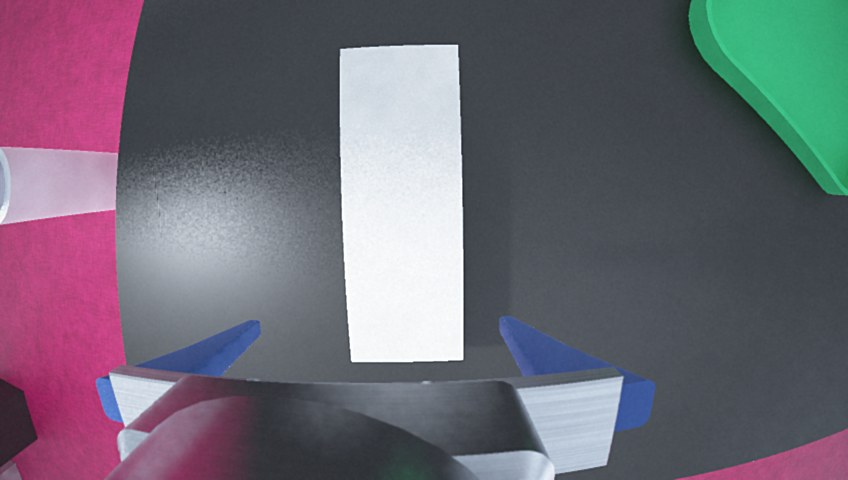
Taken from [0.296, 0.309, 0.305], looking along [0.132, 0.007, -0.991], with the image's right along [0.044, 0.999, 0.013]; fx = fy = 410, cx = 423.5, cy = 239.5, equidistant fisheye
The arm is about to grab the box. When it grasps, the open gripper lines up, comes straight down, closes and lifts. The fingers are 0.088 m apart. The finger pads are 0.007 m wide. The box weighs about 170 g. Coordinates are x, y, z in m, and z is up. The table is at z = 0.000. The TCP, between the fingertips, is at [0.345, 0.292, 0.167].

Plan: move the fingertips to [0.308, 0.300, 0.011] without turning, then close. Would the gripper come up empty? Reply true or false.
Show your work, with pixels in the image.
Open fingertips: [346, 205] and [467, 202]
Their height above the table: 0.011 m
Way in: clear.
The fingers overlap it by 0.029 m from their tips.
Width at the pads: 0.077 m
Once gripped, the pads press on it head-on.
Weight: about 170 g
Center of mass: [403, 205], 0.002 m horizontally from the middle of where it's gripped
The pads can hold that.
Answer: false

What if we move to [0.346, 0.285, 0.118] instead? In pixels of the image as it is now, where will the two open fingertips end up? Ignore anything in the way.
[284, 296] and [465, 293]

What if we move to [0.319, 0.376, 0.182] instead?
[494, 256] and [717, 247]

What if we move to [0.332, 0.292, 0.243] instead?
[130, 386] and [577, 394]

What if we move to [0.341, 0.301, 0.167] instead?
[280, 316] and [523, 310]
